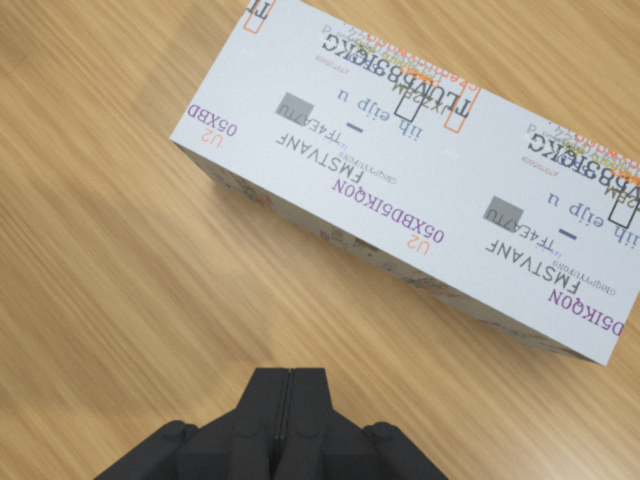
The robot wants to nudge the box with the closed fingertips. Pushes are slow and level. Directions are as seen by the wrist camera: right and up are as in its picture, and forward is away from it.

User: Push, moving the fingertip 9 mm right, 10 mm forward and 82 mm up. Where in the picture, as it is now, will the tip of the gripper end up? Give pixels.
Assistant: [322, 108]

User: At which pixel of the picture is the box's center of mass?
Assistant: [407, 182]

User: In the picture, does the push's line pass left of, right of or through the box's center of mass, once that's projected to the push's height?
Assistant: Left of it

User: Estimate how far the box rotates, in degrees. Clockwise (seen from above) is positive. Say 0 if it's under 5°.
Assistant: 33
